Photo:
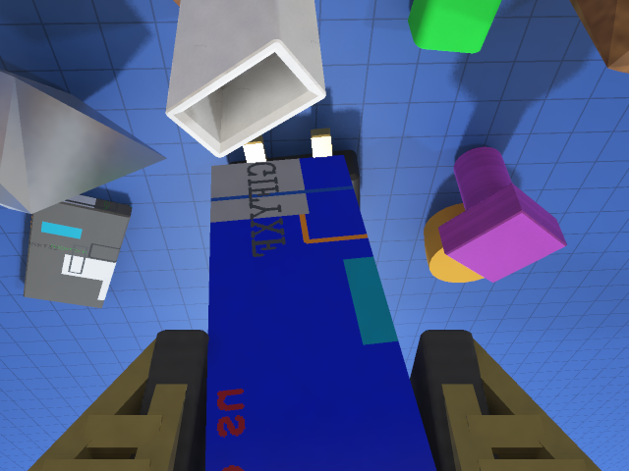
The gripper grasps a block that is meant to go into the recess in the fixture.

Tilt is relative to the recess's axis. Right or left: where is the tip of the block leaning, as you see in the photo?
left

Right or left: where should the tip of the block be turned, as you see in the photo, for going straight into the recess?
right

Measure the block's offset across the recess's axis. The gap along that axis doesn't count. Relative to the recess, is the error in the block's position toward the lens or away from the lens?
Toward the lens

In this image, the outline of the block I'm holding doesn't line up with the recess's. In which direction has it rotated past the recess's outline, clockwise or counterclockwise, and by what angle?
Clockwise, 34.4°.

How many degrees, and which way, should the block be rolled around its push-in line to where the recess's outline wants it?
34.4° counterclockwise.

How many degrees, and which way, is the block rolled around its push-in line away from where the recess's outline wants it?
34.4° clockwise.

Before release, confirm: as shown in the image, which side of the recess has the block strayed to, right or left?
Right

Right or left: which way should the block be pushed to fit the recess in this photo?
It should be pushed to the left.

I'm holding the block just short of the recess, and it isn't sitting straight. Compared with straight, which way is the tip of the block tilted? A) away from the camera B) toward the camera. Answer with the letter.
A

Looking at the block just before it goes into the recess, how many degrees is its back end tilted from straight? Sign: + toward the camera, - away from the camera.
+11.7°

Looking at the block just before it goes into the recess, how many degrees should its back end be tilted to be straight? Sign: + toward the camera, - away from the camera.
-11.7°
